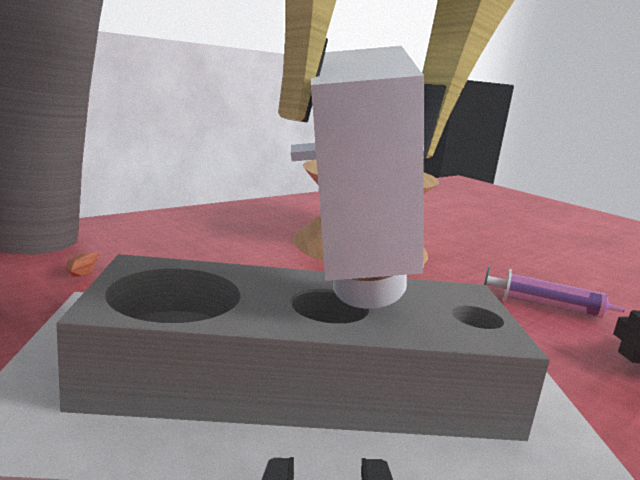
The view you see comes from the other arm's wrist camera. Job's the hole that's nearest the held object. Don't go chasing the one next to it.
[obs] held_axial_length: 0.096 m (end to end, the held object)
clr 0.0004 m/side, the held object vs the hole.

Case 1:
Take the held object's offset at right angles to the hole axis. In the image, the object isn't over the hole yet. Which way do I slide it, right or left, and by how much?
Left, 16.3 mm
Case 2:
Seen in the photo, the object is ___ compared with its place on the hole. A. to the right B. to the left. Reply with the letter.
A
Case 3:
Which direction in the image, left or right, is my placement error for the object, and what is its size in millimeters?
Right, 16.3 mm
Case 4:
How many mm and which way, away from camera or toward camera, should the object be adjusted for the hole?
5.6 mm toward the camera.
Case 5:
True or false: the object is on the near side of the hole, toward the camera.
False
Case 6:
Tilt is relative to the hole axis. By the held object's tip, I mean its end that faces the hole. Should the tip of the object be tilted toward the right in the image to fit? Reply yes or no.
no
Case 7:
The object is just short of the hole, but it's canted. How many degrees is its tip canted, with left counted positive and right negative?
-9.1°
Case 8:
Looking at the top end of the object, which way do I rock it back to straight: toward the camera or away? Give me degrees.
Away from the camera, 13.8°
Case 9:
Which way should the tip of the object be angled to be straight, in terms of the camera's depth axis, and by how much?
Toward the camera, 13.8°
